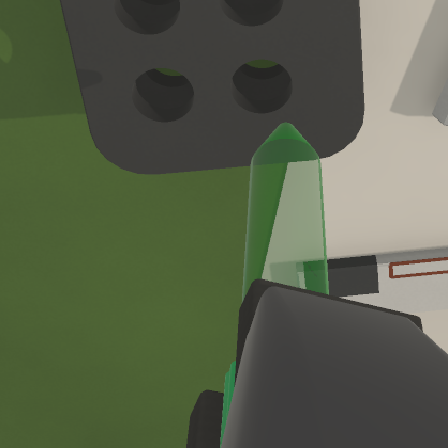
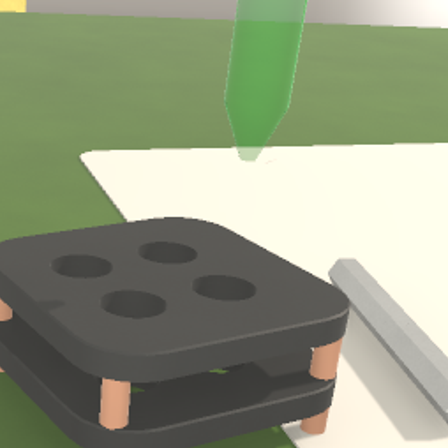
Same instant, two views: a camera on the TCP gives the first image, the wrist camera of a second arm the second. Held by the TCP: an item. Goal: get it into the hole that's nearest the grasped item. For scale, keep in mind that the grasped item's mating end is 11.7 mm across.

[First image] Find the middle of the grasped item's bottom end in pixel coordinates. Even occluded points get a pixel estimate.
(285, 128)
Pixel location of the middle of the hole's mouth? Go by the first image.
(261, 86)
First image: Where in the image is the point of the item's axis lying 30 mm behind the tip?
(285, 252)
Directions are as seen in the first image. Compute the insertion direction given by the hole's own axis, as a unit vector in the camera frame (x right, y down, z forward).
[-0.06, -0.43, 0.90]
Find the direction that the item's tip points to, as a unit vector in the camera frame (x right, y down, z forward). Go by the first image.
[-0.03, -0.50, 0.87]
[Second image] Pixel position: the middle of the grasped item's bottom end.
(247, 158)
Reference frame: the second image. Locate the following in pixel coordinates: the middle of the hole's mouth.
(223, 287)
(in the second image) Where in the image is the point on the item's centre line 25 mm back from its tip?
(269, 19)
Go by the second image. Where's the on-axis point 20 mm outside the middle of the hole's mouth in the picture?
(236, 186)
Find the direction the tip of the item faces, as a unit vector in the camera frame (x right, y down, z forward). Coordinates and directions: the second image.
[-0.03, 0.83, 0.55]
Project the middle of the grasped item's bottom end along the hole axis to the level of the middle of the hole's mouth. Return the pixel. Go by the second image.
(232, 276)
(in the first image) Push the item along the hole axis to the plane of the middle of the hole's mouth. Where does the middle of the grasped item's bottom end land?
(283, 68)
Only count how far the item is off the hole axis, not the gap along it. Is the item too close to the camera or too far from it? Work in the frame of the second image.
Too far
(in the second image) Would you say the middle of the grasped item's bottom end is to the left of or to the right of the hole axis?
Right
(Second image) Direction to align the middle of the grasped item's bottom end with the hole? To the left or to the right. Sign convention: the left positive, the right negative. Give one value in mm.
1
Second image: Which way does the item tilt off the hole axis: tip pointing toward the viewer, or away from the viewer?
Away
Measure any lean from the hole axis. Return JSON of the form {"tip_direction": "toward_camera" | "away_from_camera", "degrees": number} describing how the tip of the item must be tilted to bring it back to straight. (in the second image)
{"tip_direction": "toward_camera", "degrees": 4}
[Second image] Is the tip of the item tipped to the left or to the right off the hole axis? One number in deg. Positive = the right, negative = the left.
-1
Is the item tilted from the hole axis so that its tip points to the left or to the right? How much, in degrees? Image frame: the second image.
Left, 1°
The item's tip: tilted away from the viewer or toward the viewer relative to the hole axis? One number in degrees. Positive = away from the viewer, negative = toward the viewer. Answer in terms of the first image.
-4
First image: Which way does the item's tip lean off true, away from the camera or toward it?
Toward
